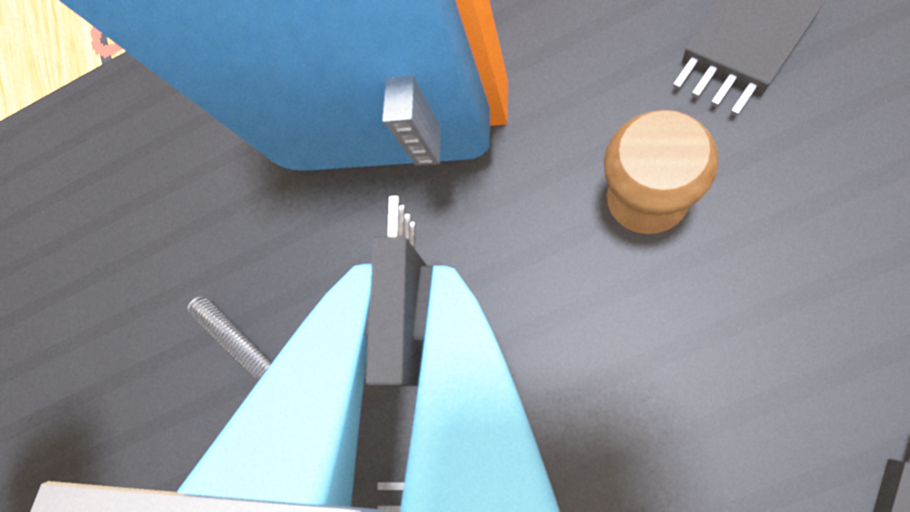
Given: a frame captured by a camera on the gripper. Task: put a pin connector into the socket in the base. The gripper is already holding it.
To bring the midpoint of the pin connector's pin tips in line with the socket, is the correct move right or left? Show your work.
Tip at (403, 211), socket at (413, 144)
Gap along the axis ≈ 15.6 mm
Pushed straight in, it lands at (407, 141)
Its miss has a component of 5.8 px left
Scale that way ≈ 4.78 px/mm
Offset = 5.8 / 4.78 = 1.2 mm
Final answer: Right

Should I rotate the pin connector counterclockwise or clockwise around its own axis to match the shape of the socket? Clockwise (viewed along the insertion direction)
Counterclockwise

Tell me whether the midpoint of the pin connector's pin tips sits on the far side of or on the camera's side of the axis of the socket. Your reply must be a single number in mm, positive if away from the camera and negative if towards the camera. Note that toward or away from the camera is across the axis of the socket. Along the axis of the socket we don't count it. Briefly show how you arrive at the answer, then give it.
Tip at (403, 211), socket at (413, 144)
Gap along the axis ≈ 15.6 mm
Pushed straight in, it lands at (407, 141)
Its miss has a component of 2.6 px towards the camera
Scale that way ≈ 2.16 px/mm
Offset = 2.6 / 2.16 = 1.2 mm
Final answer: -1.2
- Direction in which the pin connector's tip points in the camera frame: [0.00, -0.97, 0.25]
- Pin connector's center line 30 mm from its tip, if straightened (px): (394, 362)
